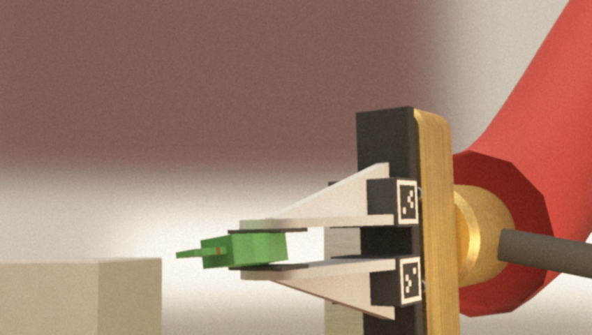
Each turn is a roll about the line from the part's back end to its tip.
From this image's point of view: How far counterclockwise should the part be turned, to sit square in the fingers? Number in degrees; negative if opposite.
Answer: -7
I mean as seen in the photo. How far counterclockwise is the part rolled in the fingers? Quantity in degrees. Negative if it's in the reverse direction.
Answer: 7
